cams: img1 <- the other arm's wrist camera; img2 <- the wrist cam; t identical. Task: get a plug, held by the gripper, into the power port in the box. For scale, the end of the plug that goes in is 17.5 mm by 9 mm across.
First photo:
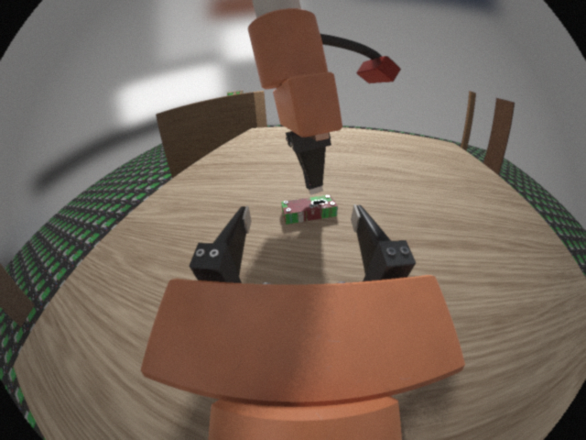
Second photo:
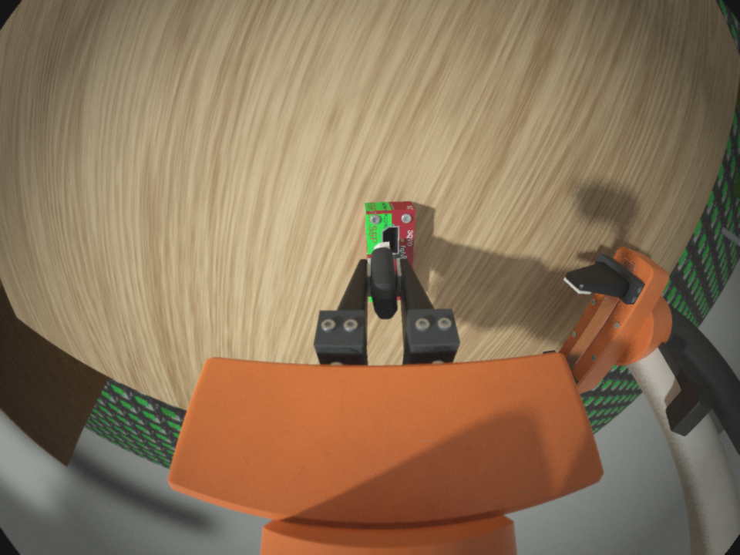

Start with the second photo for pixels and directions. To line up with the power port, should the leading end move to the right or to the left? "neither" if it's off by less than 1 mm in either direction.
Right
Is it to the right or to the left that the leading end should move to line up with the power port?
Right
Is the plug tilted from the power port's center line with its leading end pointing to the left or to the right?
Right
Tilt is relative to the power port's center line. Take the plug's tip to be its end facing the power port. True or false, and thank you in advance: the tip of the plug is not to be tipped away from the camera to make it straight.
False
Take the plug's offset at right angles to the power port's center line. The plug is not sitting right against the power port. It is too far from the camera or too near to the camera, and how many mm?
Too far from the camera, by 1.6 mm.
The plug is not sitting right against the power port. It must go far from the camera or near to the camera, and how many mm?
Near to the camera, by 1.6 mm.
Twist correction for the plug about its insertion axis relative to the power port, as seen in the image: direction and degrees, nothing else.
clockwise 7°
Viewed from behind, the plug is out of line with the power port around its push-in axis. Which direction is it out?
Counterclockwise
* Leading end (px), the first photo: [315, 191]
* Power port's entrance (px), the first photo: [319, 202]
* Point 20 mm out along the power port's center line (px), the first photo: [319, 188]
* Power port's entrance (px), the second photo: [390, 240]
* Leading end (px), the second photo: [383, 254]
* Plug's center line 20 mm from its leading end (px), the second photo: [383, 276]
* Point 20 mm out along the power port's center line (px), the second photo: [394, 256]
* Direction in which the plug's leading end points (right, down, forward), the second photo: [0.01, -0.66, 0.75]
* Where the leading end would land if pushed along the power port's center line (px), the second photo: [381, 245]
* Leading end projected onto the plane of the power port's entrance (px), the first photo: [315, 200]
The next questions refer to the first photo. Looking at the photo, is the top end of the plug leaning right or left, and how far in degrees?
Left, 9°
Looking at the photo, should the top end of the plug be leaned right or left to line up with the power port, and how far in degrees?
Right, 9°
